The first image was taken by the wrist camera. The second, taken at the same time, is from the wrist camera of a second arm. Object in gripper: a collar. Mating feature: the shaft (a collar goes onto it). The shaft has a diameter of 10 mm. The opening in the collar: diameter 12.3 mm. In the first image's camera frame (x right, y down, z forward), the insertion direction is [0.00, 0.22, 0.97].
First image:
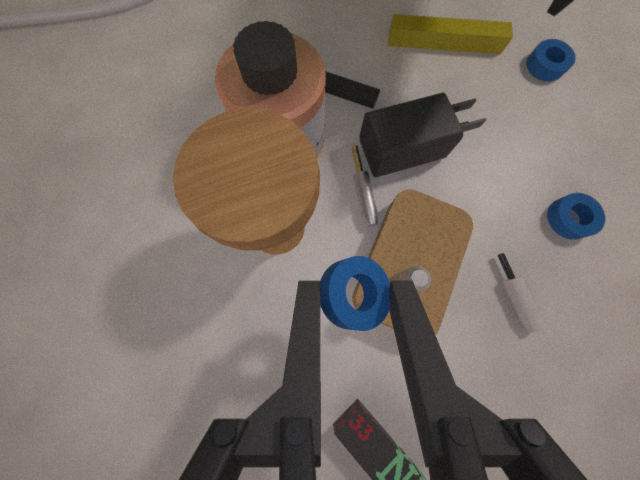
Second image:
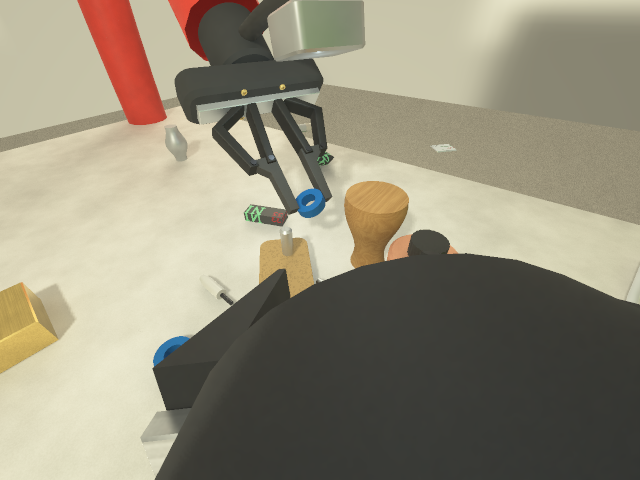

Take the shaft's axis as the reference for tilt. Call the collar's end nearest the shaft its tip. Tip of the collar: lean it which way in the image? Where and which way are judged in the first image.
Right
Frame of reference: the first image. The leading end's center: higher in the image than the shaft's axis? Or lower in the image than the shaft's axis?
lower
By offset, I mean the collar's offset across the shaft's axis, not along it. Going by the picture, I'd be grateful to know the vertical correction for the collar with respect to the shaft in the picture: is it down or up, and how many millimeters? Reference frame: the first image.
Up, 6 mm
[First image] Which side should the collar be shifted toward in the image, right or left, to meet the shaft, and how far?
Right, 29 mm
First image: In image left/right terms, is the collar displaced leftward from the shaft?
Yes
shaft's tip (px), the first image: (419,278)
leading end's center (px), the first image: (349,293)
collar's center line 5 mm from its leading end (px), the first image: (356,292)
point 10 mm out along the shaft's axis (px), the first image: (429,275)
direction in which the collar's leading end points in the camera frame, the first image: [-0.42, 0.23, 0.88]
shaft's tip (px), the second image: (285,228)
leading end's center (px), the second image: (312,206)
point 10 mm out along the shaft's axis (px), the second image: (284,218)
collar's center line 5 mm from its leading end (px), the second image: (309,202)
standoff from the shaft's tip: 8 mm
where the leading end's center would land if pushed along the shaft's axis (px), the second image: (312,213)
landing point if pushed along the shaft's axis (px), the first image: (347,294)
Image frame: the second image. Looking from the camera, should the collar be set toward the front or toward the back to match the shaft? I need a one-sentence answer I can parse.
It should be set toward the front.
